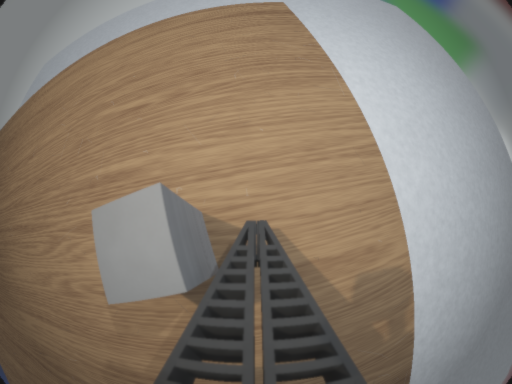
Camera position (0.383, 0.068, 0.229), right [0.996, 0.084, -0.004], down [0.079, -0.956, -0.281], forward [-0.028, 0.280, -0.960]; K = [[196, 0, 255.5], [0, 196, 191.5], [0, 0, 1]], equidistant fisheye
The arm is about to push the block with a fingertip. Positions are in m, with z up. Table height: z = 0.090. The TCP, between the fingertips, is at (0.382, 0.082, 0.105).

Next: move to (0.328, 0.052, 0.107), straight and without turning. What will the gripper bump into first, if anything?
The block
